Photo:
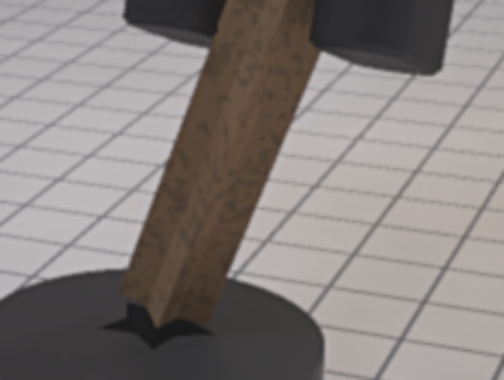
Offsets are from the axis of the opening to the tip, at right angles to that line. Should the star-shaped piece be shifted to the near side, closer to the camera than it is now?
Yes

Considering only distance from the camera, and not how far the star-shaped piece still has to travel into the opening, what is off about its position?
It is too far from the camera

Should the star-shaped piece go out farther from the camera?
No

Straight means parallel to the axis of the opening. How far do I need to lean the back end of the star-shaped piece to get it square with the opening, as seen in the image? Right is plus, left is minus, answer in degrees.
-17°

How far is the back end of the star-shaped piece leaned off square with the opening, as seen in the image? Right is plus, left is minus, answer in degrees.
17°

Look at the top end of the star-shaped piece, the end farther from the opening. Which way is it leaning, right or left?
Right

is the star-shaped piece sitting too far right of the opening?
yes

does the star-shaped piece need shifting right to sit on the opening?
no

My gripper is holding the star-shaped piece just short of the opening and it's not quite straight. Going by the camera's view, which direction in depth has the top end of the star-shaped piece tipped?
Toward the camera
